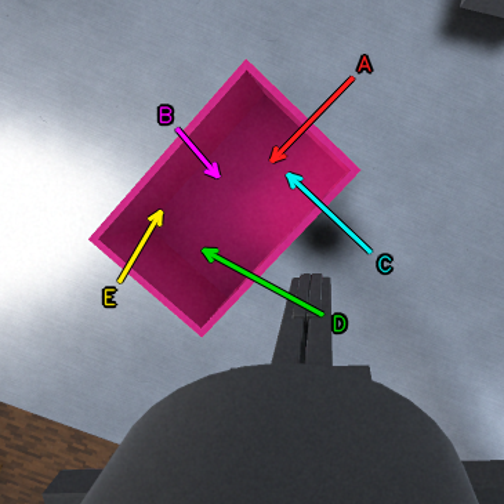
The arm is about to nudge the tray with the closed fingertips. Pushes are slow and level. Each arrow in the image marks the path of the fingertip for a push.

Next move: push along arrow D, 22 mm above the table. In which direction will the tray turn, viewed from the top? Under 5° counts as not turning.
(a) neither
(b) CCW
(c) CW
c
